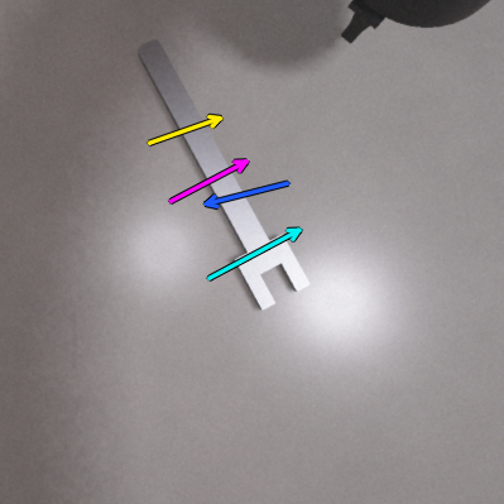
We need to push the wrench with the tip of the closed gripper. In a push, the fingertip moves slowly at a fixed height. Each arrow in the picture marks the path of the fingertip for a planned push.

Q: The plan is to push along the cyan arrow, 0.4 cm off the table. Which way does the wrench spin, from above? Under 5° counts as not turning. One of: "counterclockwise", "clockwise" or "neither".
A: counterclockwise
